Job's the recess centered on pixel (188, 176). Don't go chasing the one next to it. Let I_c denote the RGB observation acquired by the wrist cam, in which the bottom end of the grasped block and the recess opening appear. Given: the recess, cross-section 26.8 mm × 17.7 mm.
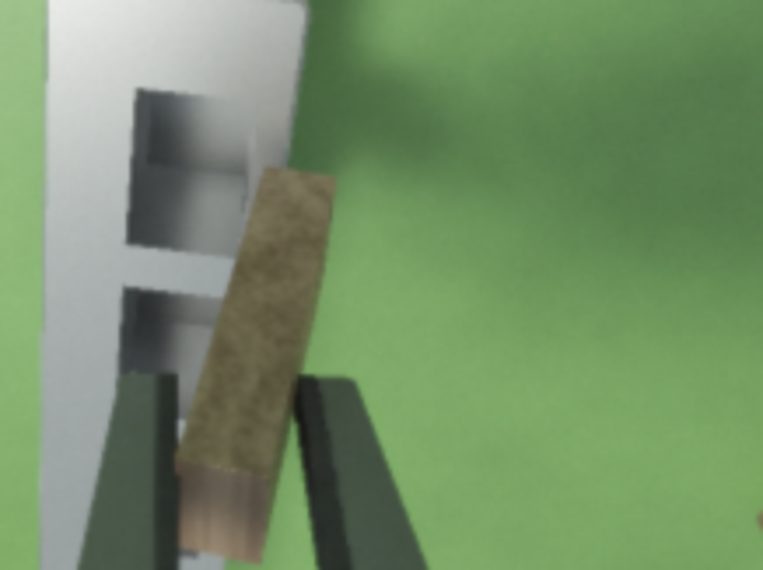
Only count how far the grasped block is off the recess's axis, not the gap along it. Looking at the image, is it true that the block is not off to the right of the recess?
No
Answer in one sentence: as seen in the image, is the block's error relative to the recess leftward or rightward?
Its error is rightward.
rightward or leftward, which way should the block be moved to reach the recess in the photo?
leftward
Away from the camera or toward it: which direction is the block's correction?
Toward the camera.
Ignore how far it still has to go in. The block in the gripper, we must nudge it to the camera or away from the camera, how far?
To the camera, 3.2 mm.
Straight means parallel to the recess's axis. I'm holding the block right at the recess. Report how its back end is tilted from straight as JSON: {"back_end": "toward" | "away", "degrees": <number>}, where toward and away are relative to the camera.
{"back_end": "away", "degrees": 14}
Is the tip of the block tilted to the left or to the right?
The tip is tilted to the right.
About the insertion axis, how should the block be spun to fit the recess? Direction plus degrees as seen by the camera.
CW 3°
